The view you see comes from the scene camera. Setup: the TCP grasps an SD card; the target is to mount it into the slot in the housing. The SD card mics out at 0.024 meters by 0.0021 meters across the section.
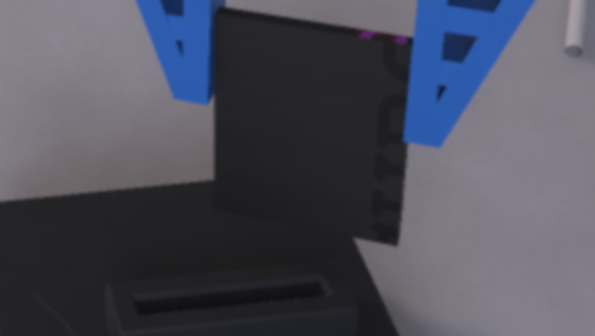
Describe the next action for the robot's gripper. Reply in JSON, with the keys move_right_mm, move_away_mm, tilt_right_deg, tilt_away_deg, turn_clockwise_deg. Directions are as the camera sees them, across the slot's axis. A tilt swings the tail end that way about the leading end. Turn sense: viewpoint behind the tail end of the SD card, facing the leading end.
{"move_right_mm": -8.4, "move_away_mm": -7.8, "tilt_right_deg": 3, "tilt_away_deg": 1, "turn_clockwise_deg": -29}

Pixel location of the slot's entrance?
(231, 294)

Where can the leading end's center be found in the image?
(305, 223)

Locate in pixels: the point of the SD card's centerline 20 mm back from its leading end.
(310, 103)

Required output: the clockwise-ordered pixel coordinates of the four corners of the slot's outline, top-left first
(136, 297), (320, 278), (326, 292), (141, 311)

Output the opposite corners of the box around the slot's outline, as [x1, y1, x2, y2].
[136, 278, 326, 311]

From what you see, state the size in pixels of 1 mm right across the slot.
7.8

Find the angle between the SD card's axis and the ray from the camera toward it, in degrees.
48

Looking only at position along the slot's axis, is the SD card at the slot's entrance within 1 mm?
no

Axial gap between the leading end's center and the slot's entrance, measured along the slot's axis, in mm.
7.0 mm

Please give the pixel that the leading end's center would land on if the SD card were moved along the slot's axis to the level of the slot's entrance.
(300, 262)
